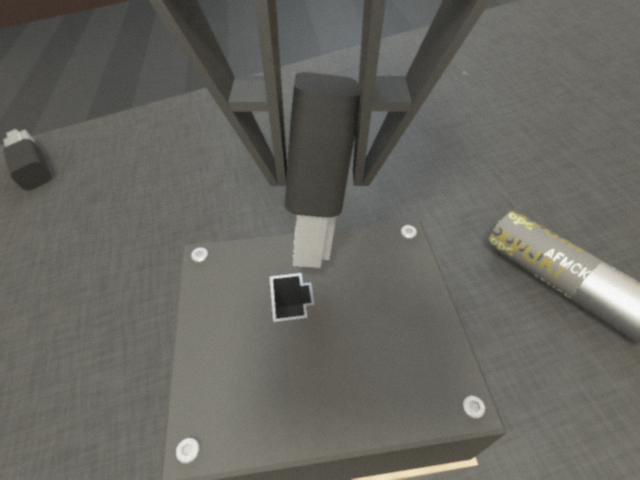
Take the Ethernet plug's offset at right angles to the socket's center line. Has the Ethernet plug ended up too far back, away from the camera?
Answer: Yes
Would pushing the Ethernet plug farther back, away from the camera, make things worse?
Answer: Yes
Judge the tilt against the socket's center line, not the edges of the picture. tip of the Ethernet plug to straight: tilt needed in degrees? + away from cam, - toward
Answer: +14°
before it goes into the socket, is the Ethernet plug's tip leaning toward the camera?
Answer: yes
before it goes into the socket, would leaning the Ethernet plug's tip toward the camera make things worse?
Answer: yes
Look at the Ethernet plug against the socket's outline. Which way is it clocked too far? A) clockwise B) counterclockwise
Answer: A
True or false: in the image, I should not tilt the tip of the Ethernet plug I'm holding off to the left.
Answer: True
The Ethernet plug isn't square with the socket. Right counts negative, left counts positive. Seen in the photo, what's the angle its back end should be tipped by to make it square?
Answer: 8°
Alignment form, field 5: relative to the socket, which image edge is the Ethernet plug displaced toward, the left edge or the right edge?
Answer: Right edge
